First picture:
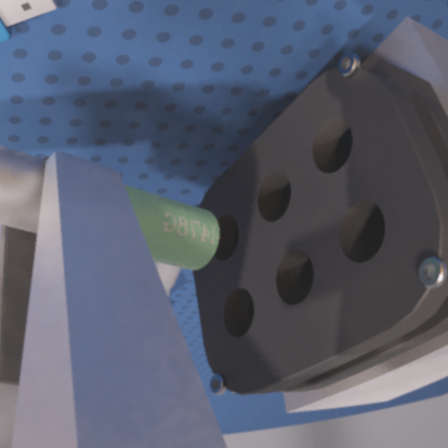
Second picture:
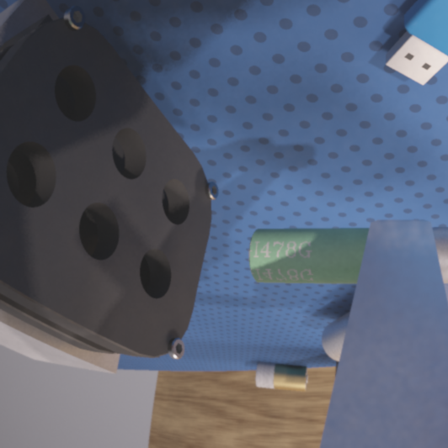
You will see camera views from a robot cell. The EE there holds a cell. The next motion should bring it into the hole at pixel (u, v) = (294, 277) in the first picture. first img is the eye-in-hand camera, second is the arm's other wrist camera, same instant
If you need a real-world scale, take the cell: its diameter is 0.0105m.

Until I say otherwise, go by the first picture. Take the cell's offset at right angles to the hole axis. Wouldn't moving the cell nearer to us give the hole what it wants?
No

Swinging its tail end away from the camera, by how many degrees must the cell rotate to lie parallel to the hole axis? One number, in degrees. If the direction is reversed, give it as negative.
8

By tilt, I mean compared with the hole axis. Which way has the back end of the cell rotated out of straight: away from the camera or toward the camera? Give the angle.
Toward the camera, 8°

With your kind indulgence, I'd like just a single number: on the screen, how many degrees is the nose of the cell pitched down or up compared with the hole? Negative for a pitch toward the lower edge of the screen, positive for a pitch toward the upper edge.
-5°

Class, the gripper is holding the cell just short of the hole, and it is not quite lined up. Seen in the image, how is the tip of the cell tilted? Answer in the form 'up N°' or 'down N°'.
down 5°

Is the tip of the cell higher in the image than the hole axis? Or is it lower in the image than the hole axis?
Higher
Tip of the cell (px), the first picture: (199, 240)
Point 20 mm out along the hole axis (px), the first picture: (221, 269)
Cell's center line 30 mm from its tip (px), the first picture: (44, 197)
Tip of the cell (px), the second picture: (257, 255)
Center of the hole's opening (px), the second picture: (99, 231)
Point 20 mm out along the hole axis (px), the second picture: (167, 222)
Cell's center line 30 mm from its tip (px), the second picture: (412, 255)
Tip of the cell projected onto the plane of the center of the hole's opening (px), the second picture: (132, 263)
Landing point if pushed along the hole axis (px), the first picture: (334, 258)

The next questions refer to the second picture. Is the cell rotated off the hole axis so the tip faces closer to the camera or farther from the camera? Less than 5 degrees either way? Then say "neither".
Closer

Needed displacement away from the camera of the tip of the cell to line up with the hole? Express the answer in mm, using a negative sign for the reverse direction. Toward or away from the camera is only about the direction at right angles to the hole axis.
-10

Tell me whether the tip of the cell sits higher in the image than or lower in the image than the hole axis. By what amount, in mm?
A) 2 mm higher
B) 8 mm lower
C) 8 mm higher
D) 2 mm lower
B

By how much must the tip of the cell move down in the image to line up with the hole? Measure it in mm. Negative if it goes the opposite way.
-8
